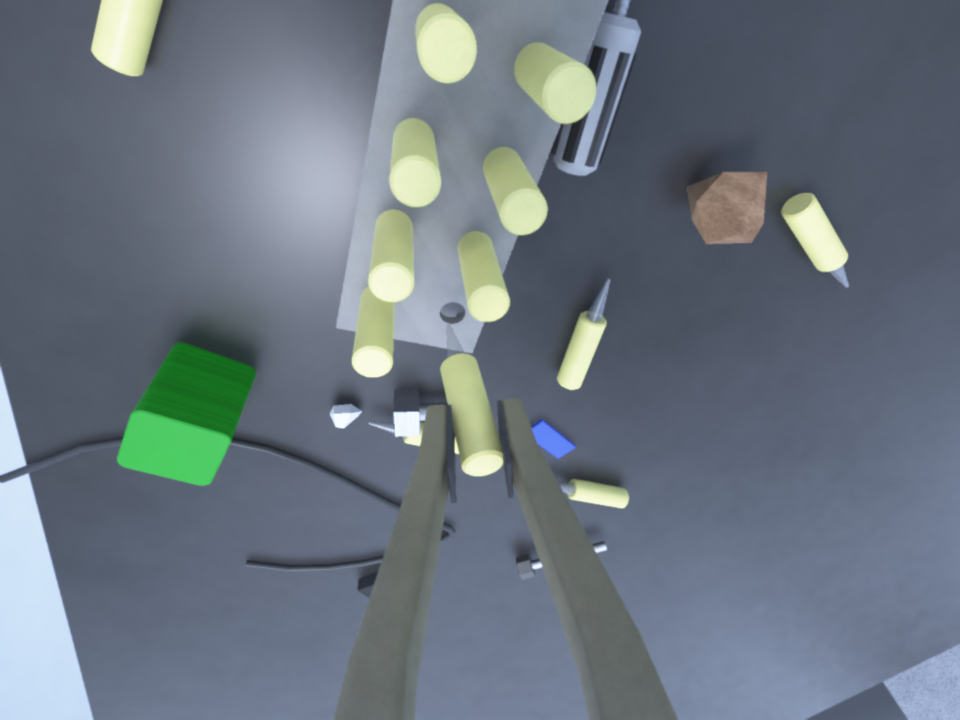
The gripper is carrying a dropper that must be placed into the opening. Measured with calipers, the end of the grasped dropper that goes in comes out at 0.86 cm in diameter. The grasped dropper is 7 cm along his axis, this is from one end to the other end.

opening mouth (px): [452, 313]
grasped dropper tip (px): [448, 325]
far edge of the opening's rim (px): [453, 323]
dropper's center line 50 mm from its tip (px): [471, 417]
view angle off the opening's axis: 33 degrees
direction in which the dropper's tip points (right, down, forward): [-0.21, -0.71, 0.67]
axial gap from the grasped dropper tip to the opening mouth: 16.3 mm
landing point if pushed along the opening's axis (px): [446, 305]
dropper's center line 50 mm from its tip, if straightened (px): [457, 405]

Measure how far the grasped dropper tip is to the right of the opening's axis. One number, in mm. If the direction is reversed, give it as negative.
-2.6

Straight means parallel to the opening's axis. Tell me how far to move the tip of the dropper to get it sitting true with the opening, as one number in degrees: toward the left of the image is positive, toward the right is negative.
-5°

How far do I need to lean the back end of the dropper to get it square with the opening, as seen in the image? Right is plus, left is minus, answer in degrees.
-5°

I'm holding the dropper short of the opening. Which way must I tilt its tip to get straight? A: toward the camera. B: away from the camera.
B

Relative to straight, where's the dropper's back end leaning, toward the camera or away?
It's leaning away from the camera.

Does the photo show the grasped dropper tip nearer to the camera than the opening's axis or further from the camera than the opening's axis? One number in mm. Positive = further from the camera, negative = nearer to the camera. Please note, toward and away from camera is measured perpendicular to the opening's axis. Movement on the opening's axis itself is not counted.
-4.8

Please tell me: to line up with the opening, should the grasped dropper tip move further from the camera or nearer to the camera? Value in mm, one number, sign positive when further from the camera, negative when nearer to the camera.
4.8
